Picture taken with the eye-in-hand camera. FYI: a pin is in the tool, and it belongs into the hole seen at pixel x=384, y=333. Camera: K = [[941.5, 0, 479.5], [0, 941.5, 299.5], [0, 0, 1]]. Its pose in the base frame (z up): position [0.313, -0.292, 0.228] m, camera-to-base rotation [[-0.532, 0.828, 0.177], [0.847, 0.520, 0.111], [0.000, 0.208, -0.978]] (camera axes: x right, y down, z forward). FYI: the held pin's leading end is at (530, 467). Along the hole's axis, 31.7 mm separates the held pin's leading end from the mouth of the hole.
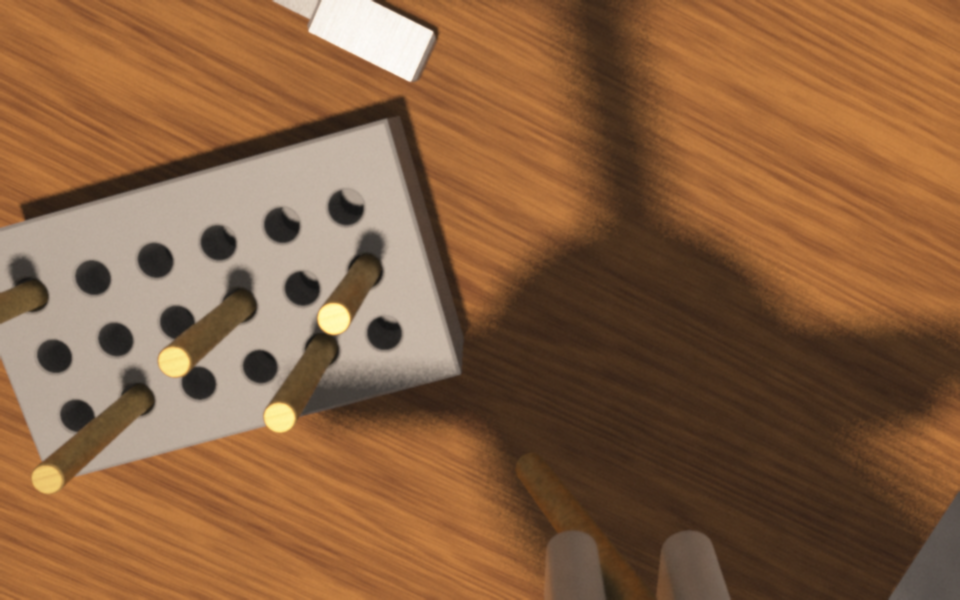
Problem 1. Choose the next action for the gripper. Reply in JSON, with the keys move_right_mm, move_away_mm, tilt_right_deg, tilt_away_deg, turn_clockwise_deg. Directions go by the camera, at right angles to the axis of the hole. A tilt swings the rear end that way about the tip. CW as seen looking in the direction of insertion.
{"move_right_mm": -31.3, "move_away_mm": -14.5, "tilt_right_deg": -13, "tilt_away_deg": 2, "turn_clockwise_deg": 0}

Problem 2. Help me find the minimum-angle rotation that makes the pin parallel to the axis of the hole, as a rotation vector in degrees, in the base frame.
[11, 7, 0]

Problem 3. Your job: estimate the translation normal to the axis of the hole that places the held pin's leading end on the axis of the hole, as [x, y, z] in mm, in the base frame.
[1.0, -34.4, 0.0]

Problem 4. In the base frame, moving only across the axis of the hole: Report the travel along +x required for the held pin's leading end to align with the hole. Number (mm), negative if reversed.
1.0
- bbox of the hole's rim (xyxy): [366, 316, 401, 350]
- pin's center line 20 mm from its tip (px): (563, 511)
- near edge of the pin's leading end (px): (531, 452)
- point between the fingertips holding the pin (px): (625, 565)
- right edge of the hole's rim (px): (401, 335)
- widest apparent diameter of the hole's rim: 35 px
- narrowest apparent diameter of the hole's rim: 34 px
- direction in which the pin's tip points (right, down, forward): [-0.22, -0.19, 0.96]
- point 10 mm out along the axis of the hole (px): (379, 345)
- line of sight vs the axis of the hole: 15°
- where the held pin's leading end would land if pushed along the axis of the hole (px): (522, 411)
